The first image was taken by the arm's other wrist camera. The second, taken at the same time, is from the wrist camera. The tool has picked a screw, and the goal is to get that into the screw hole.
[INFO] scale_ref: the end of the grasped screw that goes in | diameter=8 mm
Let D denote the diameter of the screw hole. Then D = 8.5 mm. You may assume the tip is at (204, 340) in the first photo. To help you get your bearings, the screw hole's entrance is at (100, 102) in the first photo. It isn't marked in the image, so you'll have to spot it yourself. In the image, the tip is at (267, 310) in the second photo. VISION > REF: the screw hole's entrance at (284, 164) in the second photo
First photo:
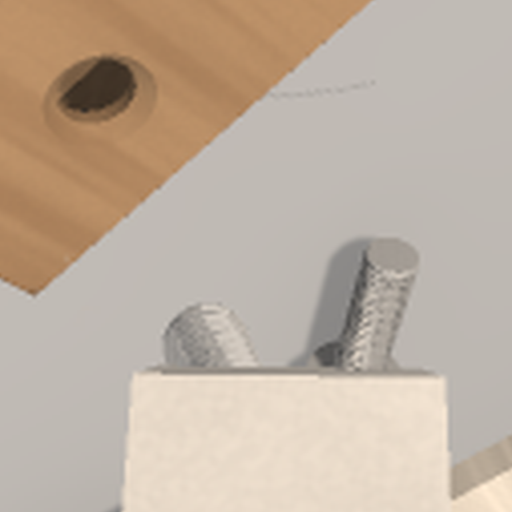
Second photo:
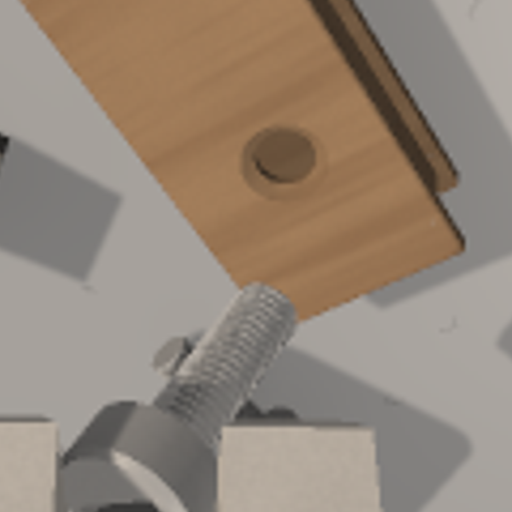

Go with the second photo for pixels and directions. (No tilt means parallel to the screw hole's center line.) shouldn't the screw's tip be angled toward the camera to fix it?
no
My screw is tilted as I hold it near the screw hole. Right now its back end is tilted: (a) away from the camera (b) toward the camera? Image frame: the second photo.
a
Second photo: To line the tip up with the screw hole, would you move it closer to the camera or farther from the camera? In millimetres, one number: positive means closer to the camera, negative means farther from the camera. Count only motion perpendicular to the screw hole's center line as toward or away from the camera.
-1
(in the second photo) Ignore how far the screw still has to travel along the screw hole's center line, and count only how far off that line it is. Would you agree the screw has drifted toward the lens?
Yes
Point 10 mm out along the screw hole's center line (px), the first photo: (124, 165)
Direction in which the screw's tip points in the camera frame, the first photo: [-0.20, -0.48, 0.86]
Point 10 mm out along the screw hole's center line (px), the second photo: (279, 204)
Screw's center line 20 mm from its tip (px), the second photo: (184, 423)
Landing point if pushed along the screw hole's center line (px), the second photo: (286, 156)
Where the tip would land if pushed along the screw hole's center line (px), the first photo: (112, 100)
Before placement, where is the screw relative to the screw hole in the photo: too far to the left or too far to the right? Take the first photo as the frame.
It's too far to the right.
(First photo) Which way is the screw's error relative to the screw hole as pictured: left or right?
Right
